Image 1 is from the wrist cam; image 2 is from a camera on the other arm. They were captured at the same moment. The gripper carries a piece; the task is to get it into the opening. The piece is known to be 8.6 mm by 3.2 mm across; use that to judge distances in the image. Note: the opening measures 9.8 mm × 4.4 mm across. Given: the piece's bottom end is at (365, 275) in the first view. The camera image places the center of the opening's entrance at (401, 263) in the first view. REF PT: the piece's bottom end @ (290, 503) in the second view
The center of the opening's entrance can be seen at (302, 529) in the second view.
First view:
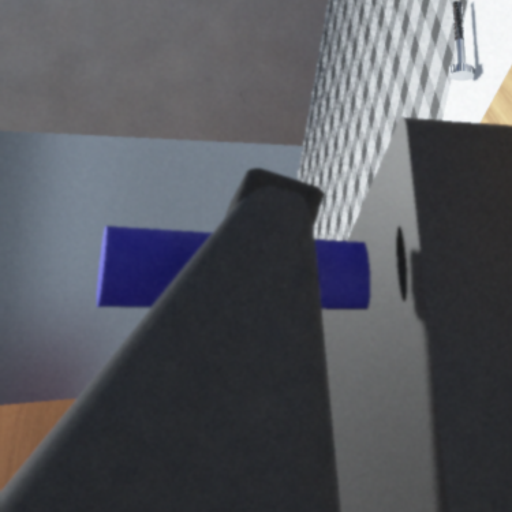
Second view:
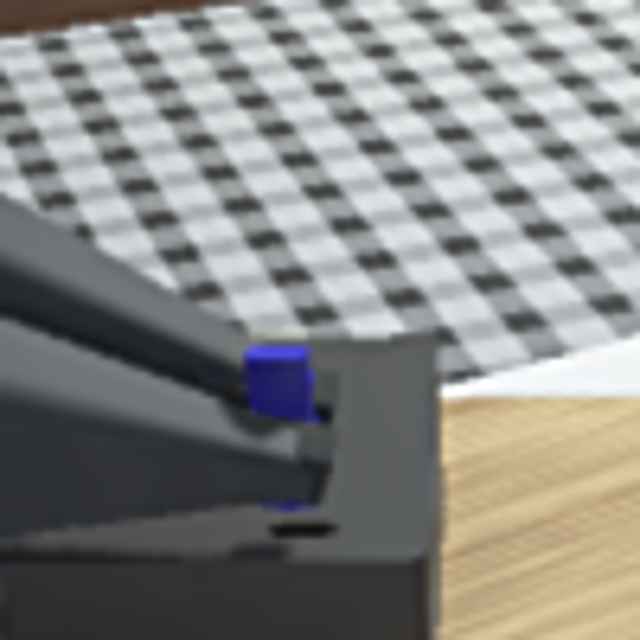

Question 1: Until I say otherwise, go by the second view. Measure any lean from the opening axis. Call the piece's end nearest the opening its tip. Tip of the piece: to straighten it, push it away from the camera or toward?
Toward

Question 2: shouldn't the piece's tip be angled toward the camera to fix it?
yes

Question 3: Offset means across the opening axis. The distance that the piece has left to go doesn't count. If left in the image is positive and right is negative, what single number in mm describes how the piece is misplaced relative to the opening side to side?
+1.4 mm

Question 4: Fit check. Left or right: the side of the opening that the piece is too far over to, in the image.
Left
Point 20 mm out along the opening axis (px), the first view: (208, 267)
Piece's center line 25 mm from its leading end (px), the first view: (103, 265)
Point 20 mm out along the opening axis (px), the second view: (293, 400)
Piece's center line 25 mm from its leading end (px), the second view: (276, 352)
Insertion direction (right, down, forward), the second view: [0.03, 0.82, 0.57]
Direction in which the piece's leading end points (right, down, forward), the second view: [0.02, 0.73, 0.68]
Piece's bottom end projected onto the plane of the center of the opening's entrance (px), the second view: (292, 529)
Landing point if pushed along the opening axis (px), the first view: (402, 274)

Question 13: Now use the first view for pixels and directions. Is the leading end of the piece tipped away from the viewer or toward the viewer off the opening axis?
Away
